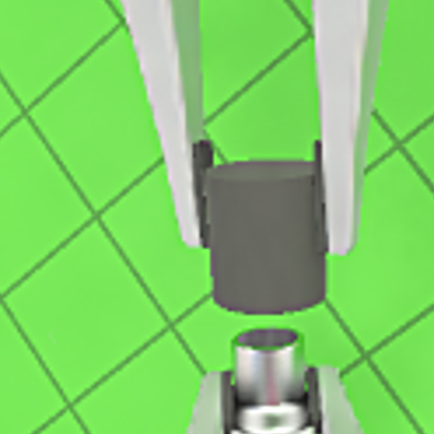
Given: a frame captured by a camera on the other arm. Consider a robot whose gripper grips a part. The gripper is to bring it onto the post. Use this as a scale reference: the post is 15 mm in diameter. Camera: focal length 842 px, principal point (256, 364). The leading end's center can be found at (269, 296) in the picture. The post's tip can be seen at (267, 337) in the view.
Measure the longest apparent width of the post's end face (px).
73
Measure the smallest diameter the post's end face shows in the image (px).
24
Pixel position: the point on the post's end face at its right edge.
(304, 335)
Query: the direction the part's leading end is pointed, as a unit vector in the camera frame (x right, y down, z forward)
[0.04, 0.92, 0.39]
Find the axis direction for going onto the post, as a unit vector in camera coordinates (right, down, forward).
[0.06, 0.93, 0.36]
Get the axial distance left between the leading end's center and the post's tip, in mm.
11.4
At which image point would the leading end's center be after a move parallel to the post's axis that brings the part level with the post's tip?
(272, 352)
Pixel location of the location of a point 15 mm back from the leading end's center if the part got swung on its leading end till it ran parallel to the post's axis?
(265, 217)
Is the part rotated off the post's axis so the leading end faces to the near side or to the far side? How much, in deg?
2° to the far side
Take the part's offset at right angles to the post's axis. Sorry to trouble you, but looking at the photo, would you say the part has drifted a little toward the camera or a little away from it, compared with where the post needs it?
toward
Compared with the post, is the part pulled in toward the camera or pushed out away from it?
Pulled in
